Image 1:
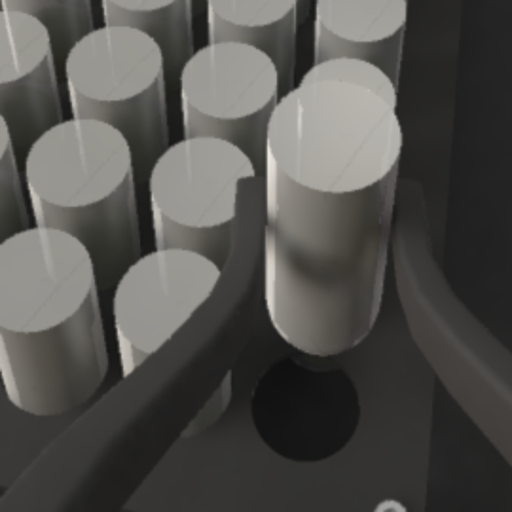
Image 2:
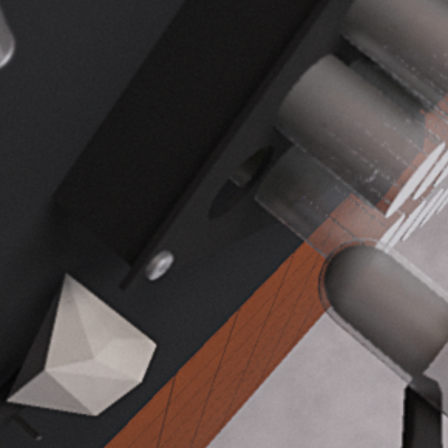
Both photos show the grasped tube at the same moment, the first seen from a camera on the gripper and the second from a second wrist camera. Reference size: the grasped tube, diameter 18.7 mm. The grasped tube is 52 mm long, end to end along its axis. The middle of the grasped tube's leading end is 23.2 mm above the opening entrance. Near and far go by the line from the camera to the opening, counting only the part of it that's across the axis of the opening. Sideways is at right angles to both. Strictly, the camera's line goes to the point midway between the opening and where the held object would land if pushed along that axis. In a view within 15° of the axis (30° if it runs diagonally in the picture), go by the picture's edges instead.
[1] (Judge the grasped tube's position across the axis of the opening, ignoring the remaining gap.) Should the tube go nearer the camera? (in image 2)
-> Yes

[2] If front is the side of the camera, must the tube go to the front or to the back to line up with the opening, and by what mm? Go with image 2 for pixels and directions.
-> To the front, 4 mm.

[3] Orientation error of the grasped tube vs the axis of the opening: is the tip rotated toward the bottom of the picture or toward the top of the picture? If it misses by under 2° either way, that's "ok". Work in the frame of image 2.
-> ok

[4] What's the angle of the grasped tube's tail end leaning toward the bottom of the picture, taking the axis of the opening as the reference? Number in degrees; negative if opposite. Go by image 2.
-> 0
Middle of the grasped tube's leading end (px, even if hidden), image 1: (321, 321)
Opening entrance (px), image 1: (305, 404)
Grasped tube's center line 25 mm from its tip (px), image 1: (327, 239)
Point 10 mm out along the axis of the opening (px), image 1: (307, 377)
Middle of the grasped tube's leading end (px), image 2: (329, 256)
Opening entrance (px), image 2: (241, 182)
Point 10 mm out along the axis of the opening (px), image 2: (278, 212)
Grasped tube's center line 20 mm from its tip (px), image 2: (405, 318)
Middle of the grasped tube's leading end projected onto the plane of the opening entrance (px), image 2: (244, 185)
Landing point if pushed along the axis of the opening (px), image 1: (317, 386)
